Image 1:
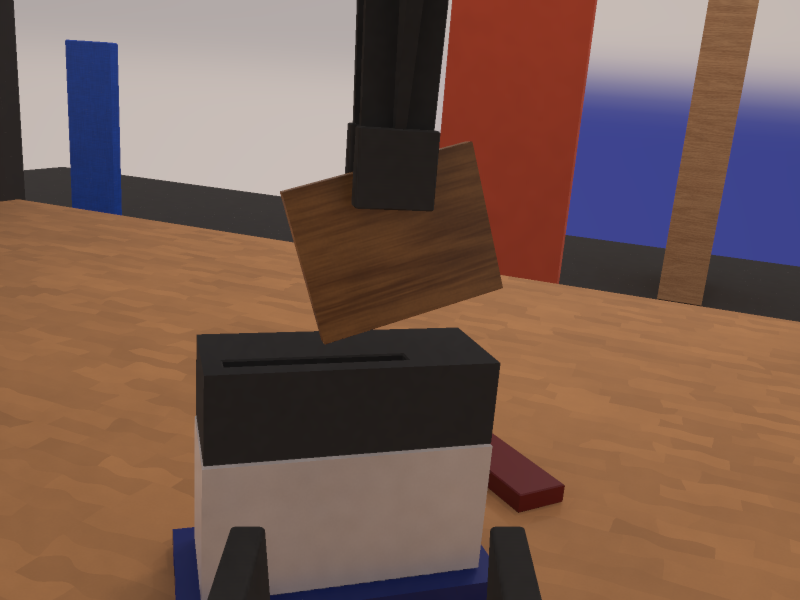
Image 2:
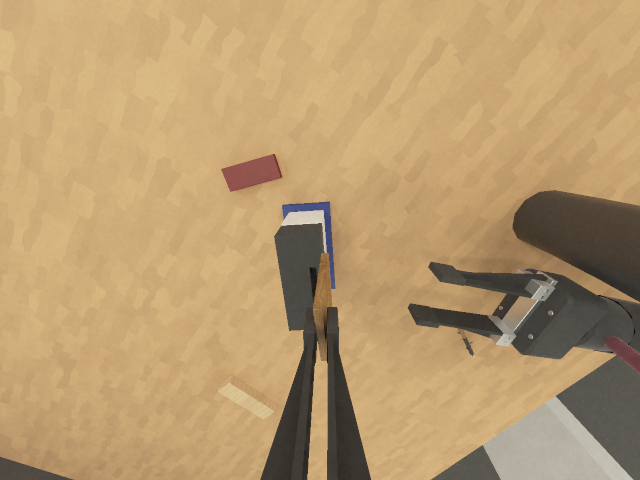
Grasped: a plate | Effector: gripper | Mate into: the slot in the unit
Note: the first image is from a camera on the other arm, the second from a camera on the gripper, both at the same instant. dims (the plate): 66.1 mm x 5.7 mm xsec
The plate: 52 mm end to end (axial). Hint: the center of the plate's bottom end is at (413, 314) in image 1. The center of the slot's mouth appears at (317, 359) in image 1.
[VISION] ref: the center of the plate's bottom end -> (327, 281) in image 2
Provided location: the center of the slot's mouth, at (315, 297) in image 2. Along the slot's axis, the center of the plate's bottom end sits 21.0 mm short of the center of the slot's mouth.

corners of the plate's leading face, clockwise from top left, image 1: (321, 340), (496, 285), (503, 288), (324, 344)
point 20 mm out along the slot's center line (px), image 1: (320, 306)
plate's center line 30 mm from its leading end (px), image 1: (393, 231)
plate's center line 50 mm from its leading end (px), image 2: (321, 335)
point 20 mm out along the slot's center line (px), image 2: (314, 310)
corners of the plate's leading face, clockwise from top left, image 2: (321, 253), (328, 253), (332, 304), (326, 304)
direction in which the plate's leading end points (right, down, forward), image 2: [0.08, -0.61, 0.79]
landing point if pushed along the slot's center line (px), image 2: (327, 270)
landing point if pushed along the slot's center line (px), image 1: (409, 370)
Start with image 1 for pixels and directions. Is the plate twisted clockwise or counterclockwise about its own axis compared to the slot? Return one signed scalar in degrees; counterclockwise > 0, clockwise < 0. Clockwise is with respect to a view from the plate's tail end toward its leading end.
-1.4
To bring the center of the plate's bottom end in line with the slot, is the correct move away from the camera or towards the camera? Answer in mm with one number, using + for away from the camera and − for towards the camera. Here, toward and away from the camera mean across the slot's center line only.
5.0
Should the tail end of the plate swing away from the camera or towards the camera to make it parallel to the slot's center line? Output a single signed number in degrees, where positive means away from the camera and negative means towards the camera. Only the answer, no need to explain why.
-0.6
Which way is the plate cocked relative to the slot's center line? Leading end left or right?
right
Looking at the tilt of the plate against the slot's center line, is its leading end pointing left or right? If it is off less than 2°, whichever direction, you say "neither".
right
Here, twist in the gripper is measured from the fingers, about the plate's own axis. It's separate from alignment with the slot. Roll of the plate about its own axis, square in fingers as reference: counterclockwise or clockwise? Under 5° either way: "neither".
neither
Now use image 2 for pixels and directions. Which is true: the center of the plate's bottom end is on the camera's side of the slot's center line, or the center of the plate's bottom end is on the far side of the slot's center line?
camera's side
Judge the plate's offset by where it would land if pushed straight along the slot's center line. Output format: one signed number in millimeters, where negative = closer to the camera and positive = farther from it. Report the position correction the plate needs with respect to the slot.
31.6
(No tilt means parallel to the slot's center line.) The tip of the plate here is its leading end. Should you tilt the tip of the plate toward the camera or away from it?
away
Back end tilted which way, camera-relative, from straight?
Away from the camera.
